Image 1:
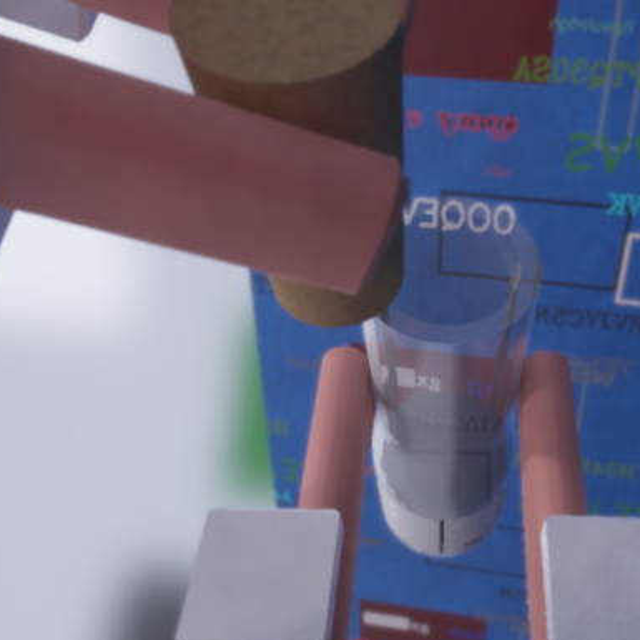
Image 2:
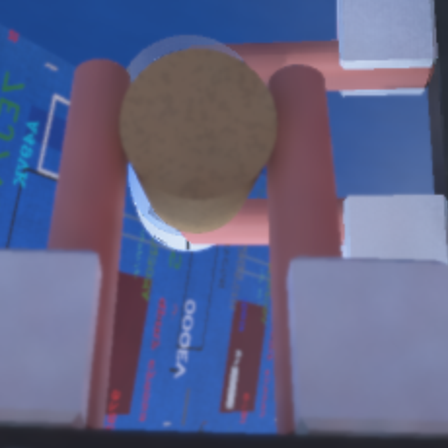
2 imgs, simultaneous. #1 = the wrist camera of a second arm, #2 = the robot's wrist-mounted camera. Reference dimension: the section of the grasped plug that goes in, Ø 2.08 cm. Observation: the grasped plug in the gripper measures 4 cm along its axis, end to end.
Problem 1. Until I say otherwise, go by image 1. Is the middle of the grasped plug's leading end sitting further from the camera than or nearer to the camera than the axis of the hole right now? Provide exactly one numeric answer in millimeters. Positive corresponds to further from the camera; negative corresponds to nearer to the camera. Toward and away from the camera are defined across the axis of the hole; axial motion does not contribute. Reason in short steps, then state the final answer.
Image 1: tip at (338, 273), hole at (448, 265)
Image 2: tip at (196, 182), hole at (188, 100)
Let g be the gap along the axis, d the offset away from image 1's camera, and s the offset to the right in image 1
s ≈ -16.1 mm
In image 1 it looks -1.5 mm out along the axis: 0.64 g + 0.77 d + 0.09 s = -1.5
In image 2 it looks 1.4 mm across the axis (right is positive): -1.0 d - 0.08 s = 1.4
Solving: g = 0.1 mm, d = -0.1 mm
=> -0.1
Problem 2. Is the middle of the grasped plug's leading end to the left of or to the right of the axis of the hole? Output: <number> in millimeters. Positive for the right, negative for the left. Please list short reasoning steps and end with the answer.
Tip at (338, 273), hole at (448, 265)
Gap along the axis ≈ 0.1 mm
Pushed straight in, it lands at (338, 274)
Its miss has a component of 110.6 px to the left
Scale that way ≈ 6.86 px/mm
Offset = 110.6 / 6.86 = 16.1 mm
=> -16.1
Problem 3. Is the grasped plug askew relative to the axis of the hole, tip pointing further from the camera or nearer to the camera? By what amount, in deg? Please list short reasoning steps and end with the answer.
If it were straight, the grasped plug would be seen about 39° from end-on
It's seen about 39° from end-on
Its tail end leans 39 - 39 = 0°
=> 0 deg
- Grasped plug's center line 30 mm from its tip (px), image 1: (303, 95)
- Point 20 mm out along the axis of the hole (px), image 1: (451, 159)
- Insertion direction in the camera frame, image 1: [-0.01, 0.48, 0.88]
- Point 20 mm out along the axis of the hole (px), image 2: (187, 64)
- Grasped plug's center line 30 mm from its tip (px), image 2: (197, 140)
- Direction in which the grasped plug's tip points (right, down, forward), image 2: [0.00, 0.31, 0.95]
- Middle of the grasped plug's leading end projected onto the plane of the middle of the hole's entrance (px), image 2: (196, 182)
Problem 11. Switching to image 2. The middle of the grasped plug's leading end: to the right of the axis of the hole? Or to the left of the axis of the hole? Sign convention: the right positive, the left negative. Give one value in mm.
1.7
